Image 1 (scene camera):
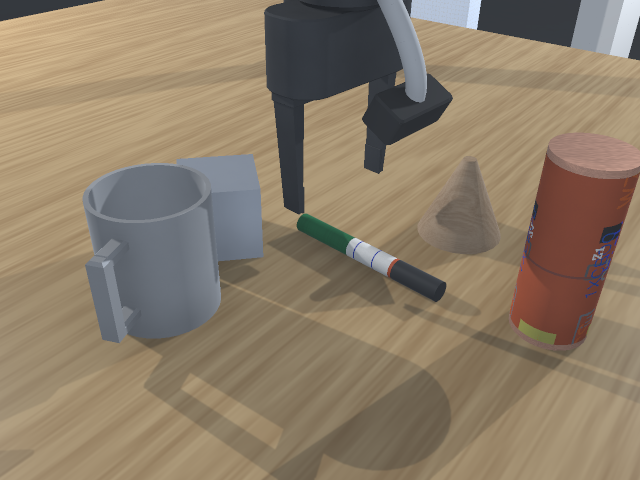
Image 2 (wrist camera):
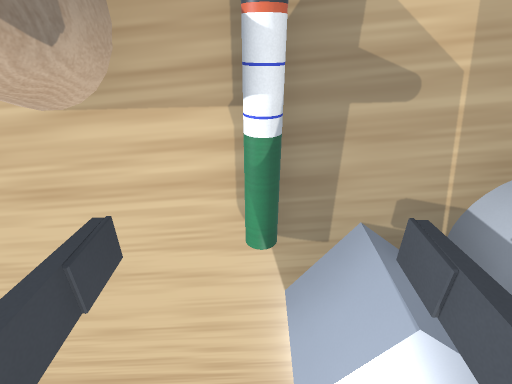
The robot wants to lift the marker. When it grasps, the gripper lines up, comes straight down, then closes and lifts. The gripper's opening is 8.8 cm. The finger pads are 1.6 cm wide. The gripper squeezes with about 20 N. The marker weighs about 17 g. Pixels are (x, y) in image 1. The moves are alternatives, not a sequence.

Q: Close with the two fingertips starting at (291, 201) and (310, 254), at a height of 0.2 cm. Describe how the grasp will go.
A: It slips out as the fingers close.

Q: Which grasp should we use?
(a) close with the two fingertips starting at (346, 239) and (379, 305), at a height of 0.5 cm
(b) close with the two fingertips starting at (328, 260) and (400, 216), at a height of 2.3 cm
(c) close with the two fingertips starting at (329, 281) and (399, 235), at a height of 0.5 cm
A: (c)

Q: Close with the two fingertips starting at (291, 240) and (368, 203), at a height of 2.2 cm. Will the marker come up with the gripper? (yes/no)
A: no

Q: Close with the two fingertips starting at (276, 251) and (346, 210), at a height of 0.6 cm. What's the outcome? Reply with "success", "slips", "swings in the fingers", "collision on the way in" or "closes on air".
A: collision on the way in

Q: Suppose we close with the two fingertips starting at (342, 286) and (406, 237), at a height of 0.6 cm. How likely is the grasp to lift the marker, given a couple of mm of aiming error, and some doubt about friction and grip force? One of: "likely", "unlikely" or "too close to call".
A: likely
